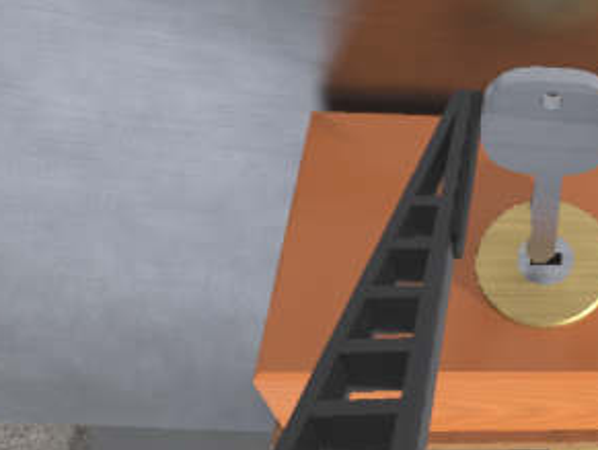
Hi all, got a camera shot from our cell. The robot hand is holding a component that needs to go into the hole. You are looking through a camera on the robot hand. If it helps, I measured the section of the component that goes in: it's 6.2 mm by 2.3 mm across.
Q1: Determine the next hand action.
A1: Tilt the component's rear end 10° towards the camera, pivoting on its tip. Move the component 1.4 mm right and 2.1 mm away from the camera. Then push it straight in.
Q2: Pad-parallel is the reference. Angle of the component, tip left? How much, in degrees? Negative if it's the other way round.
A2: 6
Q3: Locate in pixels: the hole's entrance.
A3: (545, 258)
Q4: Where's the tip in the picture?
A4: (539, 258)
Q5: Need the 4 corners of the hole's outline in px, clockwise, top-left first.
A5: (530, 252), (561, 252), (561, 265), (529, 265)
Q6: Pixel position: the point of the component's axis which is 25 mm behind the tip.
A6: (545, 181)
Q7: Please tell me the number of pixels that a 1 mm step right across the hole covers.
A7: 4.6
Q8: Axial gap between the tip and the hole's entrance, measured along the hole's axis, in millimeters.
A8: 4.3 mm
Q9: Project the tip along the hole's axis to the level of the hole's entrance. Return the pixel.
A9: (538, 267)
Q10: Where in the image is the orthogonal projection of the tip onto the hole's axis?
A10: (546, 250)
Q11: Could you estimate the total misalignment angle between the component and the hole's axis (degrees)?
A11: 10
